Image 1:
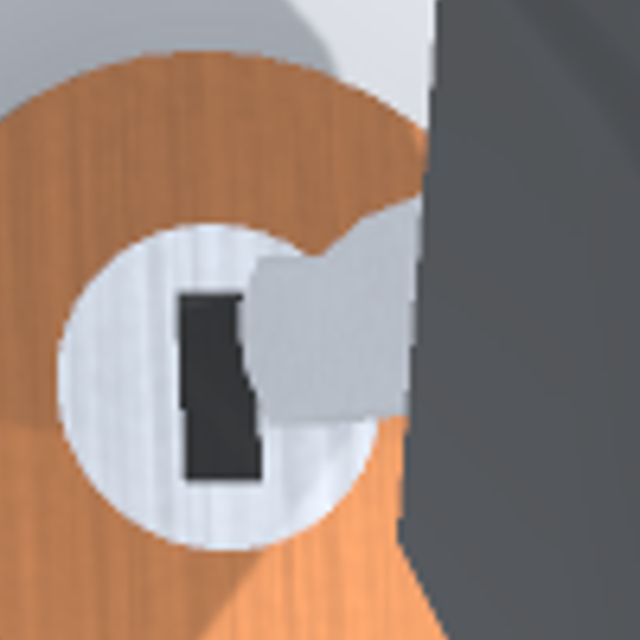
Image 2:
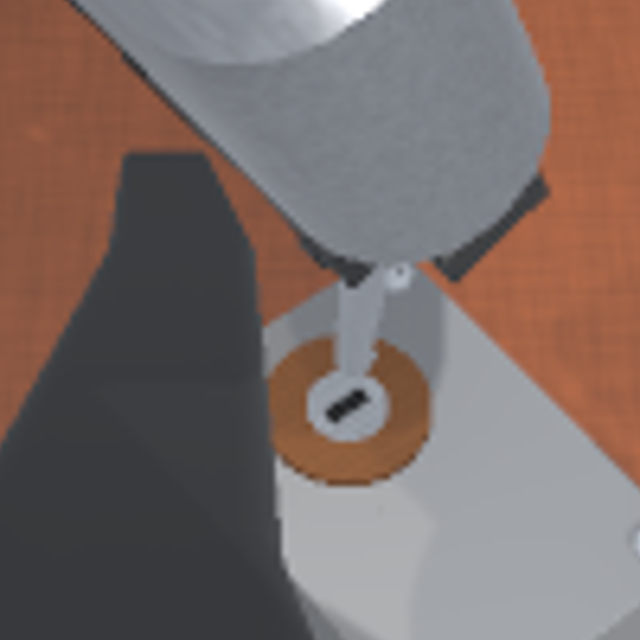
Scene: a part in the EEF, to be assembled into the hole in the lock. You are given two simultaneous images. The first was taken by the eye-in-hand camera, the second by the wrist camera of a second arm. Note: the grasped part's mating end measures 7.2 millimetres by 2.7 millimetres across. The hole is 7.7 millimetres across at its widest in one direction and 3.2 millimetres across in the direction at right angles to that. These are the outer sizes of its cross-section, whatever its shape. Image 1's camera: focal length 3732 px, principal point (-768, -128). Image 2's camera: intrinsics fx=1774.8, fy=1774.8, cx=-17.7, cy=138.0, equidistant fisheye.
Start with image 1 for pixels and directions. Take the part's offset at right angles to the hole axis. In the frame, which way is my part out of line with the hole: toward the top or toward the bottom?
top
